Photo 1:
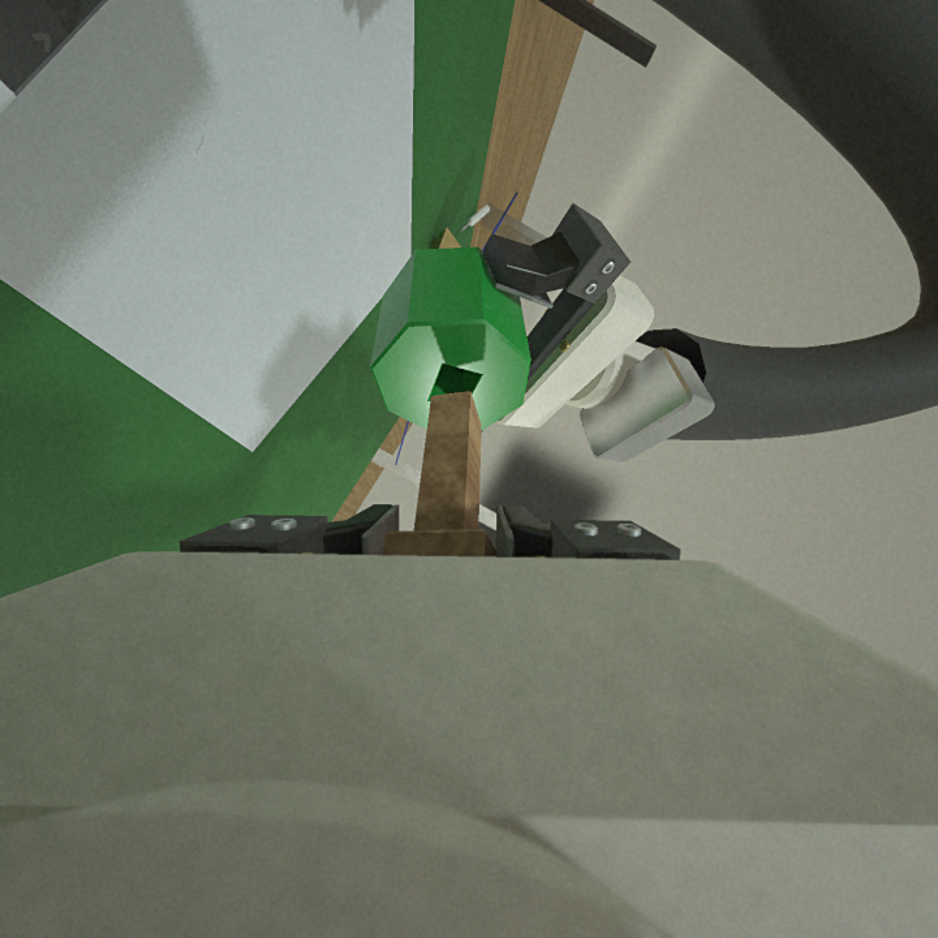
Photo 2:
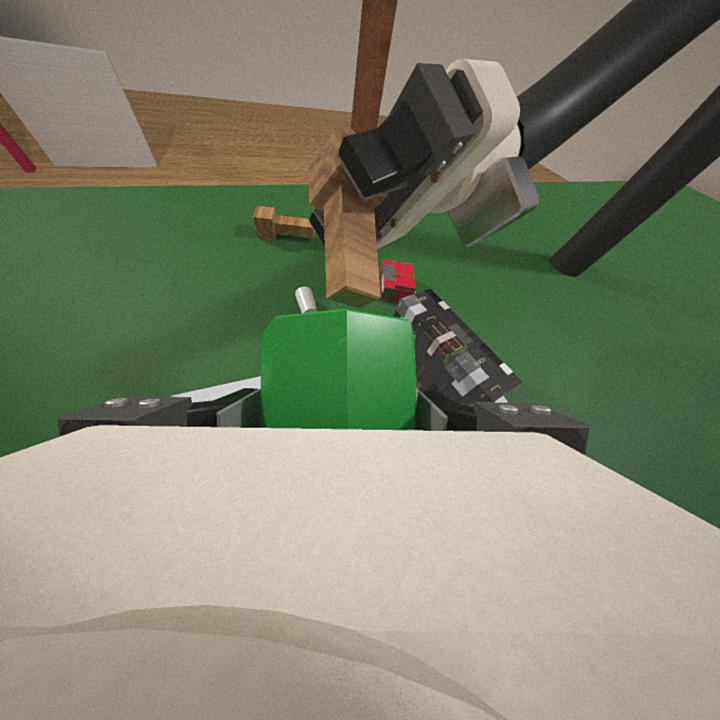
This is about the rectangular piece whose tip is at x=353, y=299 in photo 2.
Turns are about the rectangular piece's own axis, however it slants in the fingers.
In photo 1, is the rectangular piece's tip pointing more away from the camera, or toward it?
away
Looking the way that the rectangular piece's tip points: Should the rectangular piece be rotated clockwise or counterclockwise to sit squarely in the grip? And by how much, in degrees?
clockwise, 13°
